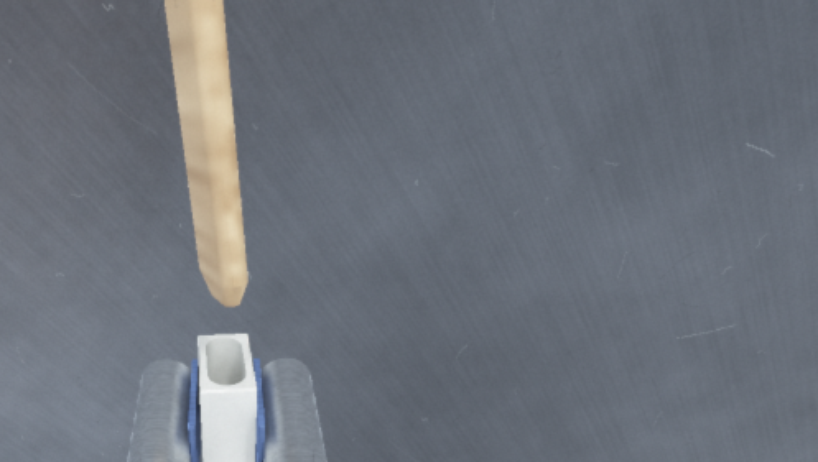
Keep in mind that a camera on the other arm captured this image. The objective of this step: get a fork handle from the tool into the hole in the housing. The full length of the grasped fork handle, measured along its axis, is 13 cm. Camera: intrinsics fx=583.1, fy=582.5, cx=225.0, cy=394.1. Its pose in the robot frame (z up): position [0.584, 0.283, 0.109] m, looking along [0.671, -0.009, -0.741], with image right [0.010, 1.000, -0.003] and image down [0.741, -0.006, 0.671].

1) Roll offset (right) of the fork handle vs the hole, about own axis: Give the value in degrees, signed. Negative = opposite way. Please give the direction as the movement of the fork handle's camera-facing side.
19
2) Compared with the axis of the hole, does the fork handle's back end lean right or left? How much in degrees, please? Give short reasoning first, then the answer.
Leading end at [225, 298]
30 mm back along its center line: [201, 84]
If it were straight, that would be at [223, 86]
The difference has a component of 21.9 px left
At about 7.74 px/mm, that's 21.9 / 7.74 = 2.8 mm
Its back end leans asin(2.8 / 30) = 5° that way, so its leading end points right
=> Left, 5 deg
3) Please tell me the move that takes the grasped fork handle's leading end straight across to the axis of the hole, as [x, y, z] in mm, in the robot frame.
[0.5, -0.2, -6.5]
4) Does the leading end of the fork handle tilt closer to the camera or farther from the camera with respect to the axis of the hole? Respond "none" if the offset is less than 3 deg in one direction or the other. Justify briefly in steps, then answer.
If it were straight, the fork handle would be seen about 62° from end-on
It's seen about 69° from end-on
Its back end leans 69 - 62 = 7° farther from the camera, so its leading end points closer to the camera
=> Closer
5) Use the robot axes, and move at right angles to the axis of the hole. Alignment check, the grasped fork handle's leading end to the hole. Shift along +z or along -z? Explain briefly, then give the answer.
Move right ≈ -0.2 mm, along [0.00, 1.00, -0.01]
Move farther from the camera ≈ 6.6 mm, along [0.08, -0.01, -1.00]
z: -0.2 × -0.01 + 6.6 × -1.0 = -6.6 mm
=> -z
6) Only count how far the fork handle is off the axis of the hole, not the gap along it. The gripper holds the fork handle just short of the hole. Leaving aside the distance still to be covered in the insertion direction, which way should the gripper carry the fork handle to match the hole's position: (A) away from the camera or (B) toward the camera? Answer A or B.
A
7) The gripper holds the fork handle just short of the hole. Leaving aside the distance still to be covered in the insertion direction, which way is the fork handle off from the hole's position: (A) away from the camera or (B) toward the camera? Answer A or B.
B
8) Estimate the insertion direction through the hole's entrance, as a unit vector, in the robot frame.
[1.00, 0.00, 0.08]
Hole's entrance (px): [225, 360]
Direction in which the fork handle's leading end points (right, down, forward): [0.11, 0.86, 0.50]
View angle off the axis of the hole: 56 deg
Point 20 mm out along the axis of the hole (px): [224, 258]
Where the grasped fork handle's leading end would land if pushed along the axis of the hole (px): [226, 381]
